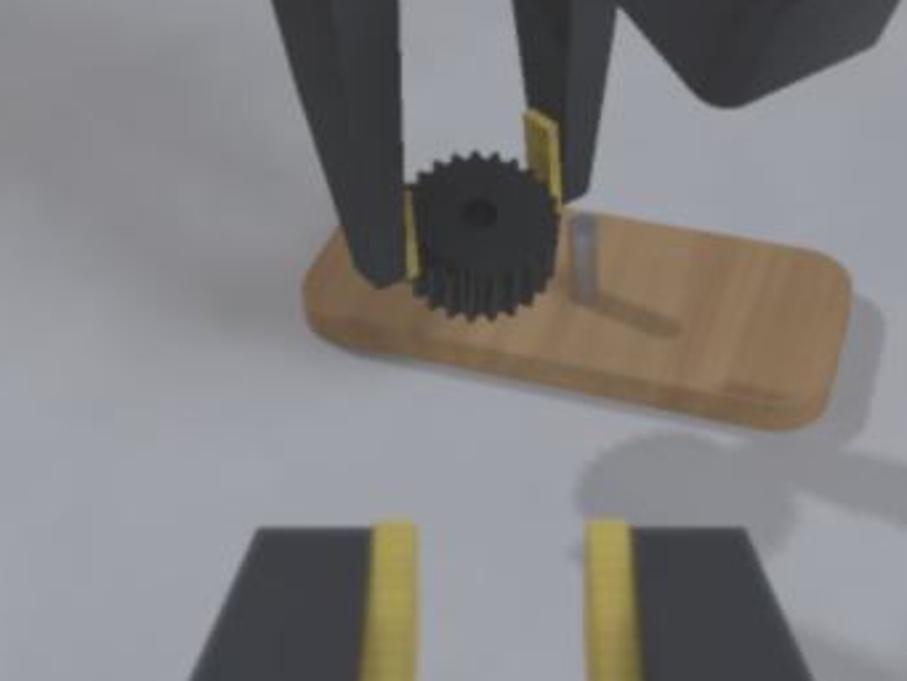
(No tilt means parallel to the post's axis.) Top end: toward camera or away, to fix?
away
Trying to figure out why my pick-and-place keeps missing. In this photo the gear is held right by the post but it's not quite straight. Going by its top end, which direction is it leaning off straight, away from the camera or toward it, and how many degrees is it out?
Toward the camera, 14.9°
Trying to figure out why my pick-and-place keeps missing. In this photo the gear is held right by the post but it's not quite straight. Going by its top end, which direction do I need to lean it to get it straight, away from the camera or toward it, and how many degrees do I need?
Away from the camera, 14.9°
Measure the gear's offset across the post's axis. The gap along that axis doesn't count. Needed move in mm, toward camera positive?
-20.8 mm
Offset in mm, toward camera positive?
20.8 mm
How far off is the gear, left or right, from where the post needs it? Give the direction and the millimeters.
20.9 mm left
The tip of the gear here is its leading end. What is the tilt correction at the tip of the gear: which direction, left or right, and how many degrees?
Right, 4.4°
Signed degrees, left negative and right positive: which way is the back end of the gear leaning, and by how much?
+4.4°
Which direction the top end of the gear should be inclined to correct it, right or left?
It should be inclined to the left.
